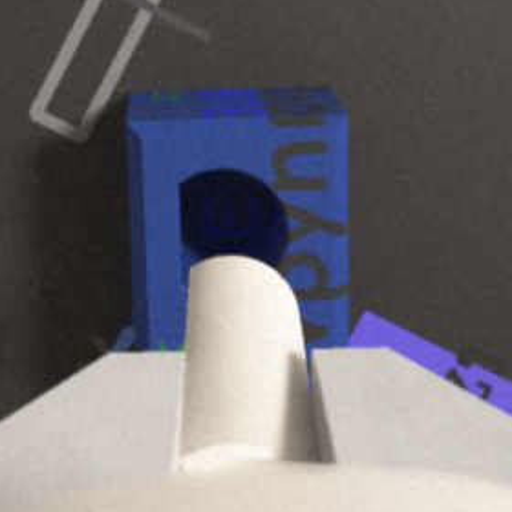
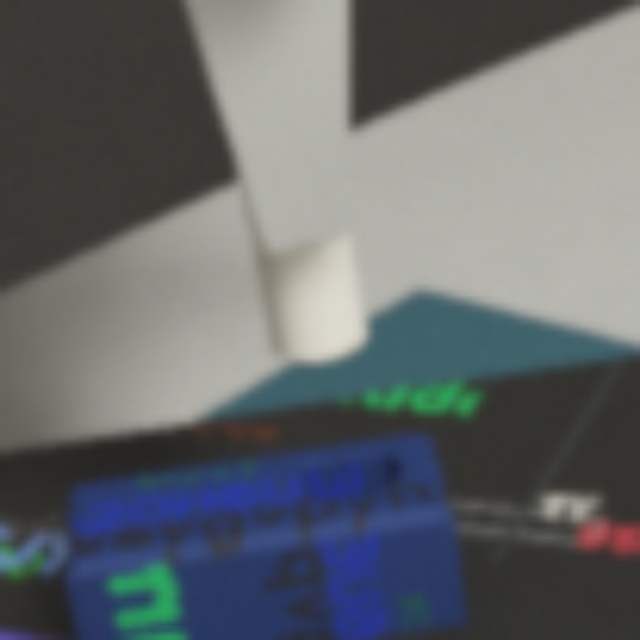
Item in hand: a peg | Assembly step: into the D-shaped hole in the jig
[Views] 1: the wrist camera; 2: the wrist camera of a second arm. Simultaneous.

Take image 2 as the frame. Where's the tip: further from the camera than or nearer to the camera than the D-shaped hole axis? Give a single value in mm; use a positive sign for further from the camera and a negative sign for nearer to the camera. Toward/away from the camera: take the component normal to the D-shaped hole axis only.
0
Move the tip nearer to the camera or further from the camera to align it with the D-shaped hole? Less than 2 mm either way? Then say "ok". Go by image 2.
ok
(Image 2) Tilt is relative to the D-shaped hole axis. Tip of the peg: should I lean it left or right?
Left.
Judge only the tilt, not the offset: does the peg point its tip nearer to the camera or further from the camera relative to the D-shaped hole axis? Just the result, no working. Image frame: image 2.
Nearer
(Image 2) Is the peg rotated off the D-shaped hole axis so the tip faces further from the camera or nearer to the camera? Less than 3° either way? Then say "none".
none
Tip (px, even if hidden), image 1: [230, 318]
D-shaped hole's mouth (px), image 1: [221, 234]
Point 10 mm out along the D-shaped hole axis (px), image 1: [224, 263]
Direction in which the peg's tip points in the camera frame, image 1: [-0.01, -0.24, 0.97]
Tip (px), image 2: [319, 343]
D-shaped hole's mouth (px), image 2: [348, 472]
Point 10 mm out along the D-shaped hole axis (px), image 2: [340, 410]
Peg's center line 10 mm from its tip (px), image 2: [307, 276]
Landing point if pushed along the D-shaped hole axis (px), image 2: [336, 475]
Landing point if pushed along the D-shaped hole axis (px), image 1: [221, 249]
